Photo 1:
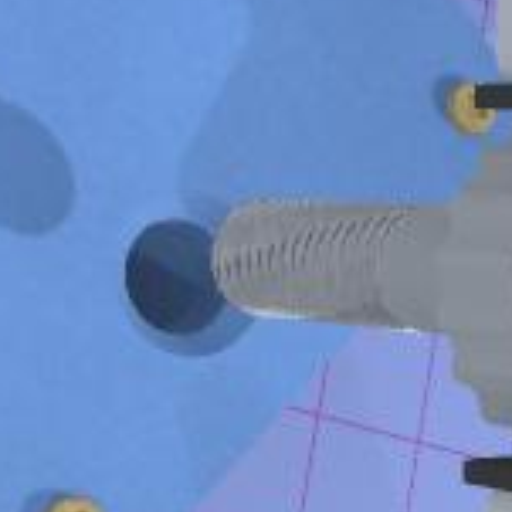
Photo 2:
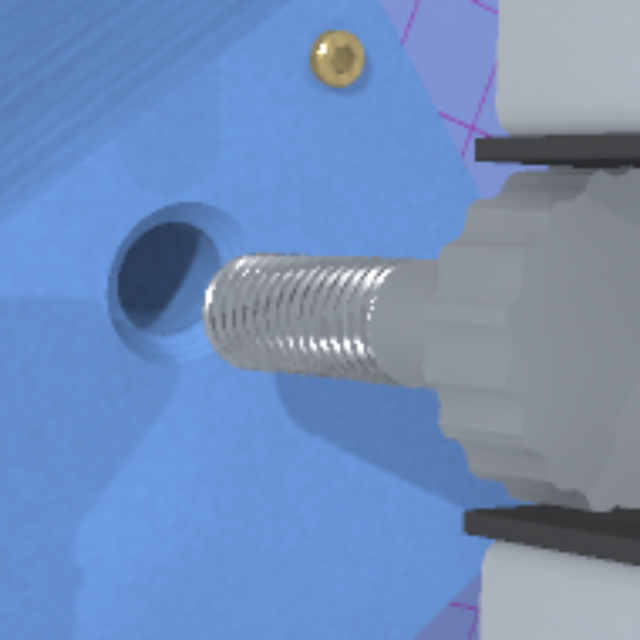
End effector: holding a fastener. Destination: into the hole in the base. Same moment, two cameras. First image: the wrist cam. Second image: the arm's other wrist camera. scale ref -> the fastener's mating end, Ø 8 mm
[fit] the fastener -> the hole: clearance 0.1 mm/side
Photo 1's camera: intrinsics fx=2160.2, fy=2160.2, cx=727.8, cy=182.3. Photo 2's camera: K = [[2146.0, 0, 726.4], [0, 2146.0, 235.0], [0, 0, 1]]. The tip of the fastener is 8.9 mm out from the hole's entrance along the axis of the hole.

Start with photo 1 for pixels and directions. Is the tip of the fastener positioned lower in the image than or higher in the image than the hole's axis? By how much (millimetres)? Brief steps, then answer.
Tip at (260, 256), hole at (190, 273)
Gap along the axis ≈ 8.9 mm
Pushed straight in, it lands at (191, 273)
Its miss has a component of 0.3 px toward the bottom of the picture
Scale that way ≈ 14.34 px/mm
Offset = 0.3 / 14.34 = 0.0 mm
=> 0.0 mm

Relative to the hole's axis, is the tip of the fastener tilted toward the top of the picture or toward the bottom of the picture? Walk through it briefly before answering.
Tip at (260, 256)
20 mm back along its center line: (442, 269)
If it were straight, that would be at (438, 213)
The difference has a component of 55.9 px toward the bottom of the picture
At about 16.59 px/mm, that's 55.9 / 16.59 = 3.4 mm
Its rear end leans asin(3.4 / 20) = 10° that way, so its tip points toward the top of the picture
=> Up
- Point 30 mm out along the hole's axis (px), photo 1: (448, 210)
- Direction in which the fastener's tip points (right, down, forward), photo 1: [-0.70, -0.02, 0.71]
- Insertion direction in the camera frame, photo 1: [-0.69, 0.16, 0.71]
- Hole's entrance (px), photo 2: (183, 284)
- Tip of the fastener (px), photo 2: (251, 310)
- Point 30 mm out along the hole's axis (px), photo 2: (441, 384)
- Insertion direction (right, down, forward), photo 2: [-0.69, -0.19, 0.70]
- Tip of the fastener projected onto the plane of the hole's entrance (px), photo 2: (182, 284)
